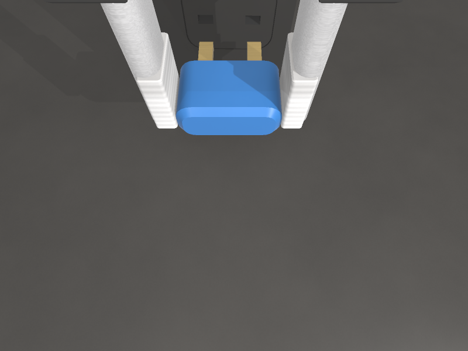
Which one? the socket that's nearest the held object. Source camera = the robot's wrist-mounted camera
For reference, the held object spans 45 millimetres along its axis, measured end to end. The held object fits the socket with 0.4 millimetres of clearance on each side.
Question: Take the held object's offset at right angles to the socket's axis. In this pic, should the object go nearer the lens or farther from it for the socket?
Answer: Nearer

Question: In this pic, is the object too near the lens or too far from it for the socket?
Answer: Too far
